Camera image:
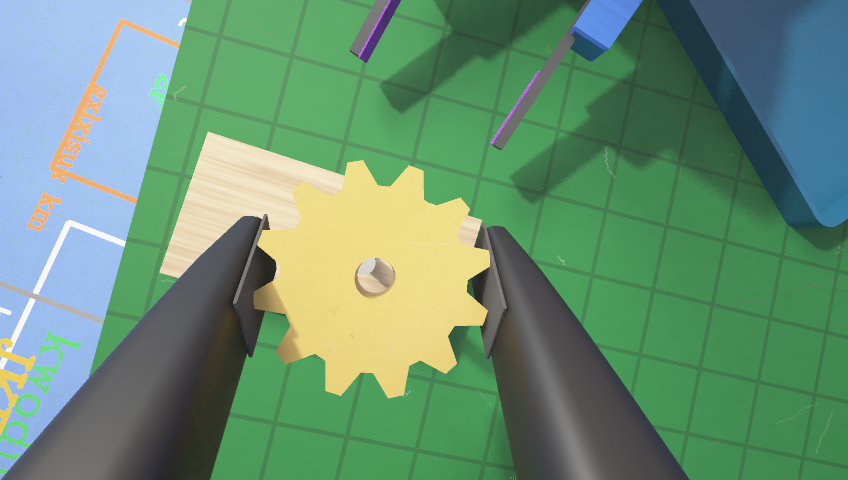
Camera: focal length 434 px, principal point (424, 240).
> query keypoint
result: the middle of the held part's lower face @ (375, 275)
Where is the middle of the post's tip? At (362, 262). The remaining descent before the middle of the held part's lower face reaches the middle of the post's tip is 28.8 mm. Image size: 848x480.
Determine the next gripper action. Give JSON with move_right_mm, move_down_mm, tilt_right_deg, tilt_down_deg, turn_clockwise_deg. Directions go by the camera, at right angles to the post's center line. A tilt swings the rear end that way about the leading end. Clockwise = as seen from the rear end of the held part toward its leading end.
{"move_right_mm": -3.5, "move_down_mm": -2.0, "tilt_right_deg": 0, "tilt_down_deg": 0, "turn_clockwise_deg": 0}
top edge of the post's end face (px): (363, 250)
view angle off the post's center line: 2.1 degrees
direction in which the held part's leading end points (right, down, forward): [-0.11, 0.03, 0.99]
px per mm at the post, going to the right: 3.6
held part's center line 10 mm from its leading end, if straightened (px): (375, 277)
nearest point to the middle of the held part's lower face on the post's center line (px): (358, 265)
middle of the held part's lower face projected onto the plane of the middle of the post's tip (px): (375, 269)
